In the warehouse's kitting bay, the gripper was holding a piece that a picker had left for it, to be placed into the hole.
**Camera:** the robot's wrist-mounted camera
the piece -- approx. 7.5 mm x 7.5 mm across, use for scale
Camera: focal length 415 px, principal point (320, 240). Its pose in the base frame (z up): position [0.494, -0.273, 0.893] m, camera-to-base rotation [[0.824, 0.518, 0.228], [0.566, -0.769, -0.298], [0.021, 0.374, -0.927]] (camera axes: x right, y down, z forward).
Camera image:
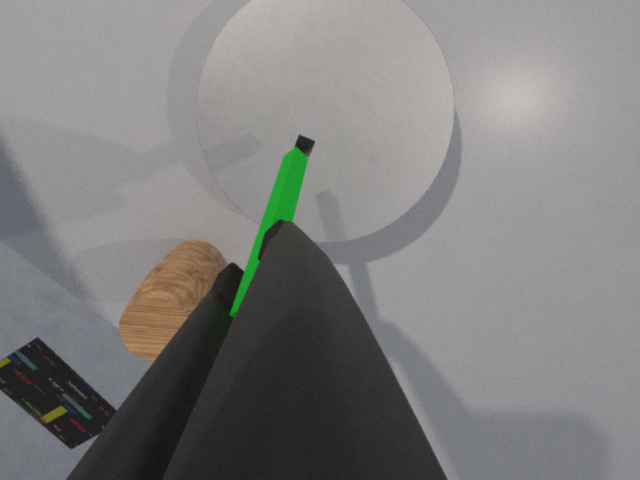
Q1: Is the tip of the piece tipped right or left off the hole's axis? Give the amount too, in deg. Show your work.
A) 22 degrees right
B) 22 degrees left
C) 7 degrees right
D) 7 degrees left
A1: Tip at (296, 157)
30 mm back along its center line: (283, 199)
If it were straight, that would be at (293, 173)
The difference has a component of 10.8 px left
At about 2.78 px/mm, that's 10.8 / 2.78 = 3.9 mm
Its rear end leans asin(3.9 / 30) = 7° that way, so its tip points right
So: C

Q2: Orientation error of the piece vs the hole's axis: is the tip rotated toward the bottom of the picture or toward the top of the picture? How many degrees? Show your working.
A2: Tip at (296, 157)
30 mm back along its center line: (283, 199)
If it were straight, that would be at (293, 173)
The difference has a component of 27.3 px toward the bottom of the picture
At about 2.71 px/mm, that's 27.3 / 2.71 = 10.1 mm
Its rear end leans asin(10.1 / 30) = 20° that way, so its tip points toward the top of the picture
So: up, 20 degrees

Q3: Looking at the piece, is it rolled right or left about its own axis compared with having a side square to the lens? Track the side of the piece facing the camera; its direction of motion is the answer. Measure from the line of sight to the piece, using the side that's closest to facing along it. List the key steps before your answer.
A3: Across its tip, its midline runs from (289, 151) to (302, 163)
Square to the camera, that would run from (287, 154) to (304, 160)
So it's rolled about 30° right
So: right

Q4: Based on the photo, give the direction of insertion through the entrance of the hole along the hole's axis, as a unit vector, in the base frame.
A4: [0.00, 0.00, -1.00]

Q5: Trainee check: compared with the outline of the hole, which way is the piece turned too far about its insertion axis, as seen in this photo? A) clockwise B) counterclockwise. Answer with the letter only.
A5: A

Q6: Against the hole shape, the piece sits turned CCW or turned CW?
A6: CW

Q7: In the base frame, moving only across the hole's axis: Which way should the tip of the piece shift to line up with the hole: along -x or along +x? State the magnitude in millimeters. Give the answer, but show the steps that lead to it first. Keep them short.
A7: Move right ≈ 2.9 mm, along [0.82, 0.57, 0.00]
Move toward the bottom of the picture ≈ 0.3 mm, along [0.57, -0.82, 0.00]
x: 2.9 × 0.82 + 0.3 × 0.57 = 2.5 mm
So: +x, 2.5 mm

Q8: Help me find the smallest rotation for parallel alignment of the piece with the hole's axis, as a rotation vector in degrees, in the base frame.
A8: [-21, -5, 0]

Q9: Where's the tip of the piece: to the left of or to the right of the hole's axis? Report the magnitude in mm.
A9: left, 2.9 mm
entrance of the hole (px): (304, 146)
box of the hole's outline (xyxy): [292, 134, 315, 157]
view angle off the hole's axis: 9 degrees
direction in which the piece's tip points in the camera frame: [0.11, -0.66, 0.74]
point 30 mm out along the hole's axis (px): (303, 157)
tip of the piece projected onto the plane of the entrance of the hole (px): (298, 145)
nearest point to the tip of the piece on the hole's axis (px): (303, 158)
